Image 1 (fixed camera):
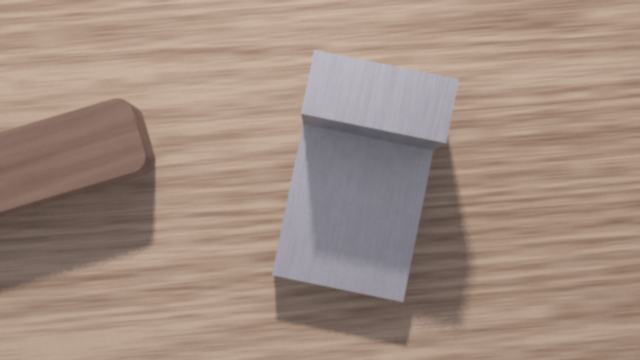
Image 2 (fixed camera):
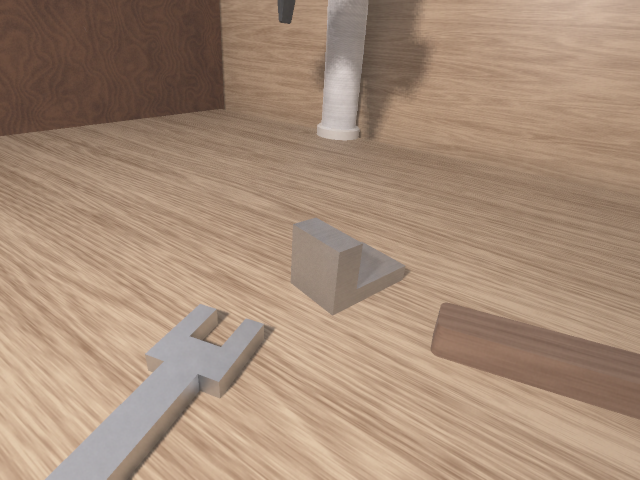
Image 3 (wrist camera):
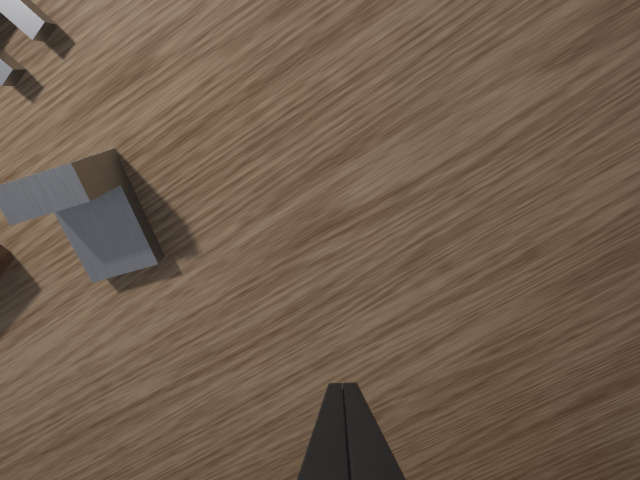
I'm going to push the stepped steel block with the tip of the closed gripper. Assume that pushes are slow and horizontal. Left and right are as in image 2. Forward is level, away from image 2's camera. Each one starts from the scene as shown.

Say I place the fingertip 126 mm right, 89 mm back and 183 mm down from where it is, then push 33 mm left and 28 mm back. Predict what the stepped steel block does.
It slides along with almost no turn.

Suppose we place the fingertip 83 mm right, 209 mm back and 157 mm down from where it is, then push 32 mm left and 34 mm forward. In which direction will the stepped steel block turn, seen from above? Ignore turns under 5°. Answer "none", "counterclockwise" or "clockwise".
clockwise

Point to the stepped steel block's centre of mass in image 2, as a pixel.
[339, 267]

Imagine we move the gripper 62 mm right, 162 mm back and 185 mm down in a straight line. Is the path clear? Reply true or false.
false

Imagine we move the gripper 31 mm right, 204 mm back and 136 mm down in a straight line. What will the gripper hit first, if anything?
Nothing

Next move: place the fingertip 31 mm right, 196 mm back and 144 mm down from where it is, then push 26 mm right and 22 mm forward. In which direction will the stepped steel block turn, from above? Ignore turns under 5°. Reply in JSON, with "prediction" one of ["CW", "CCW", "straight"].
{"prediction": "CCW"}

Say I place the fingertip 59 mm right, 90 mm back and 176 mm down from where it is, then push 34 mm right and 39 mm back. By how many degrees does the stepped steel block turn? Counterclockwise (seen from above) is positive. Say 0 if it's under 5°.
-38

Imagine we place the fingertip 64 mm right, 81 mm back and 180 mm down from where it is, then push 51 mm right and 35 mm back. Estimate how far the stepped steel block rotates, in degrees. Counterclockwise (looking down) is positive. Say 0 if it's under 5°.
-35

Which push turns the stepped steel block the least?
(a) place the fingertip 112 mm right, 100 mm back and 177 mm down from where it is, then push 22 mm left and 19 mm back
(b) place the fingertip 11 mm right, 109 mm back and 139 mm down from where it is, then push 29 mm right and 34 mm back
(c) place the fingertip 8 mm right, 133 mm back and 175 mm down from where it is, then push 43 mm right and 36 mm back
(a)
